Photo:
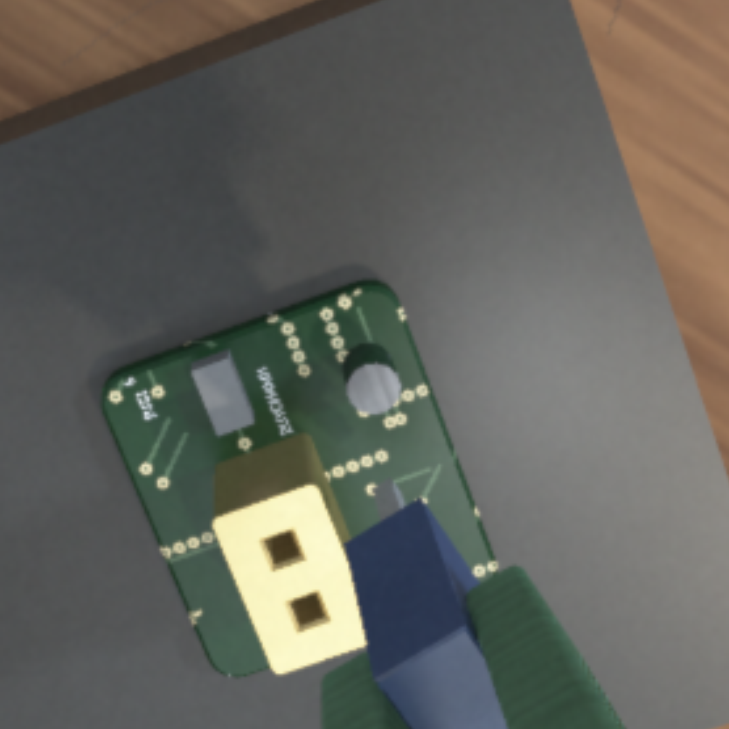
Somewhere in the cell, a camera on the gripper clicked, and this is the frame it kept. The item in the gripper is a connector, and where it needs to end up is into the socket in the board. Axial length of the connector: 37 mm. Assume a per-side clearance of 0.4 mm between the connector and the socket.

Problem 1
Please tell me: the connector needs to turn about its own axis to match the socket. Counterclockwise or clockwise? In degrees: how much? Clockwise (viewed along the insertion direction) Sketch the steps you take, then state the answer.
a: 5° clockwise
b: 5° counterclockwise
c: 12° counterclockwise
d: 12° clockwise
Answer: Across its tip, its midline runs from (396, 524) to (415, 513)
Matched to the socket, that would run from (395, 522) to (416, 515)
So it's rolled about 12° counterclockwise
=> d
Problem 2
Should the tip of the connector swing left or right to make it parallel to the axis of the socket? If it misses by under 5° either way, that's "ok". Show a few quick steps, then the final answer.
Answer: Tip at (406, 519)
30 mm back along its center line: (456, 677)
If it were straight, that would be at (446, 670)
The difference has a component of 8.7 px right
At about 11.28 px/mm, that's 8.7 / 11.28 = 0.8 mm
Its rear end leans asin(0.8 / 30) = 2° that way, so its tip points left
=> ok
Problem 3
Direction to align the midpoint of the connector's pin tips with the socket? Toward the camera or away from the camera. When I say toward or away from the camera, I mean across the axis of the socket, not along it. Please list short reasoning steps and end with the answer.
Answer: Tip at (406, 519), socket at (295, 581)
Gap along the axis ≈ 0.4 mm
Pushed straight in, it lands at (405, 517)
Its miss has a component of 44.6 px toward the camera
Scale that way ≈ 8.35 px/mm
Offset = 44.6 / 8.35 = 5.3 mm
=> Away
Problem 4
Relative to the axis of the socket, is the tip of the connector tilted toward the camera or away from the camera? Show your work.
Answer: If it were straight, the connector would be seen about 27° from end-on
It's seen about 29° from end-on
Its rear end leans 29 - 27 = 2° away from the camera, so its tip points toward the camera
=> Toward
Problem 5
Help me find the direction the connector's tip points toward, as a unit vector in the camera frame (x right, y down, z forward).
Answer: [-0.03, -0.24, 0.97]
